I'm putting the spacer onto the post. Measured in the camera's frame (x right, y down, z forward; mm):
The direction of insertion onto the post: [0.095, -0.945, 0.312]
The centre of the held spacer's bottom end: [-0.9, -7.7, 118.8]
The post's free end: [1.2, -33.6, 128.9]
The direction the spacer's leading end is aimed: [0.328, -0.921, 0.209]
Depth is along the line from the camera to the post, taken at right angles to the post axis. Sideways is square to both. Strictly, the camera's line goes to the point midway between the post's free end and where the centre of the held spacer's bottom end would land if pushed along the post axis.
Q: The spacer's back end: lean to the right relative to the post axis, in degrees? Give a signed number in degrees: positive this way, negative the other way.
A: -13.5
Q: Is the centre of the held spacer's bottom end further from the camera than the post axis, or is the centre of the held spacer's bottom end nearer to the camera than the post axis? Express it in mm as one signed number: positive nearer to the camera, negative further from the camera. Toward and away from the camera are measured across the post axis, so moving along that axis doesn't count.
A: 1.5
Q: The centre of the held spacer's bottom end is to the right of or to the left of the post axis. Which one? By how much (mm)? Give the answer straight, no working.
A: right, 0.5 mm
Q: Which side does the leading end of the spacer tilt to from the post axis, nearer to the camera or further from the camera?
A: nearer
